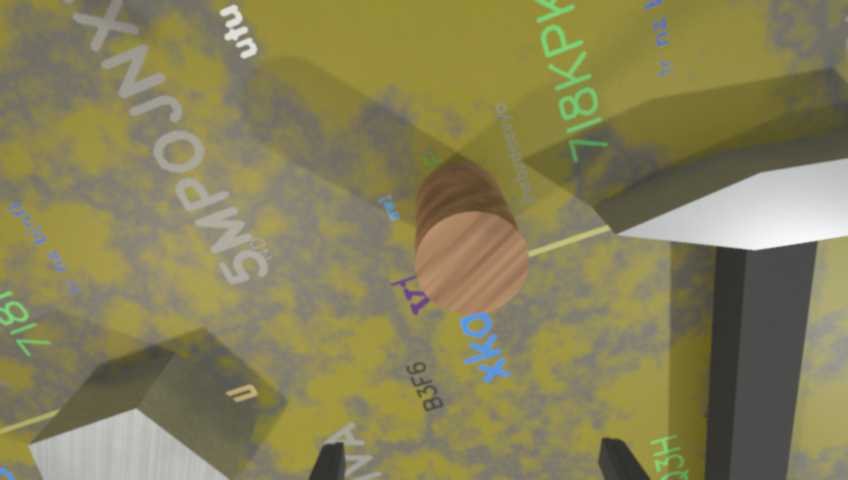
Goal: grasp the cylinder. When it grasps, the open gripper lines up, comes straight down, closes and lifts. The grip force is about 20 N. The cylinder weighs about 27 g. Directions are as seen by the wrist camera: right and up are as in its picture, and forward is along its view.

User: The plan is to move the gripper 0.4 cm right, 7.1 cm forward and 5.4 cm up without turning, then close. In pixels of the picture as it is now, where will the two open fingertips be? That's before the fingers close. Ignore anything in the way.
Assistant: [387, 213] and [543, 210]

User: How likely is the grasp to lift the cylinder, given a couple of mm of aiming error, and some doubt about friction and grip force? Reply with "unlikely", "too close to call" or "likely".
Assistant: likely

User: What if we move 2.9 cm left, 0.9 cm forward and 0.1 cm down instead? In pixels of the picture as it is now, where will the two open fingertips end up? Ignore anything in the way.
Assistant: [220, 444] and [456, 440]

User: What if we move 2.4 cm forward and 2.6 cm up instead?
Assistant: [359, 311] and [568, 308]

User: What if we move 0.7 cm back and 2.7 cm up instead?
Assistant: [340, 327] and [610, 323]

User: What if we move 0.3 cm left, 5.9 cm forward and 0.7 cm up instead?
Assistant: [362, 357] and [528, 354]
